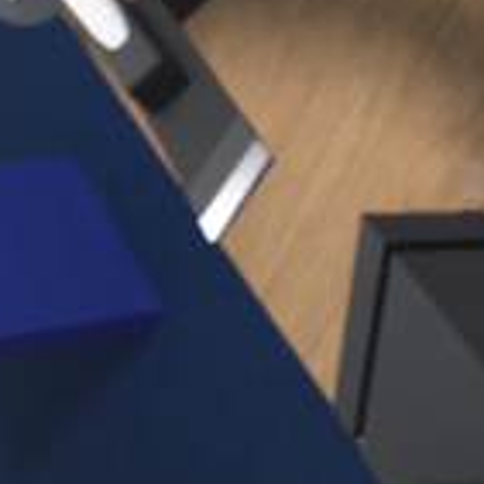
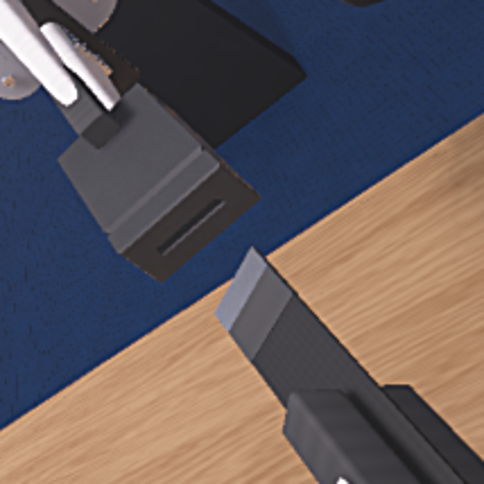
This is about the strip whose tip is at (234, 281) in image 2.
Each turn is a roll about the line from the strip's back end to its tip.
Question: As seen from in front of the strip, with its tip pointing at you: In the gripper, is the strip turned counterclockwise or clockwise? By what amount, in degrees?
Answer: 17.0 degrees counterclockwise

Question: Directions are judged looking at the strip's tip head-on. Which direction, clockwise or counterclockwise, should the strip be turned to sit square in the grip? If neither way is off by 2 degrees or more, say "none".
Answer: Clockwise

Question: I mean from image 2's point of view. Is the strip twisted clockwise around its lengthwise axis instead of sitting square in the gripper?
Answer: Yes
